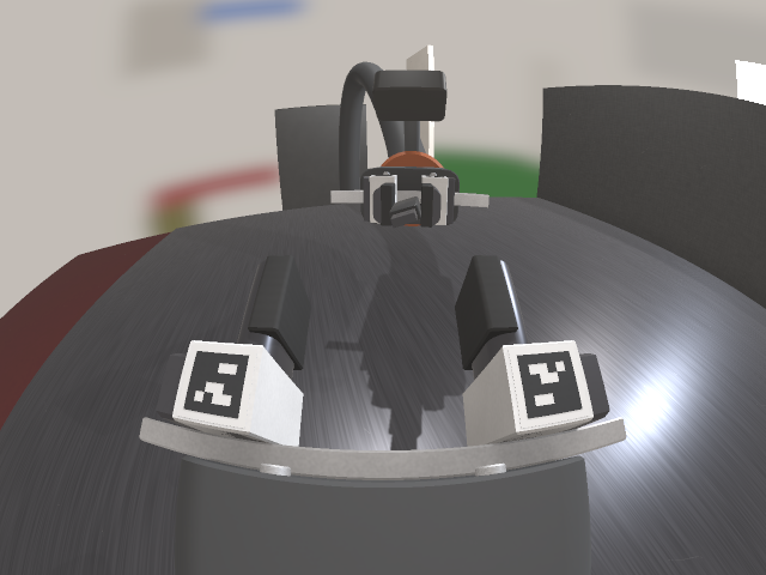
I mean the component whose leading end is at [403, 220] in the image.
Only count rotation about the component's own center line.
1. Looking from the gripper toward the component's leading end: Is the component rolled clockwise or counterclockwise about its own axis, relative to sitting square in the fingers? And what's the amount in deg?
Clockwise, 19°
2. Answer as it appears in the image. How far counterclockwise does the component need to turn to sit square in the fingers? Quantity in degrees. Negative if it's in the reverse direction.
-19
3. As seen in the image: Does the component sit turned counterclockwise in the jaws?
Yes
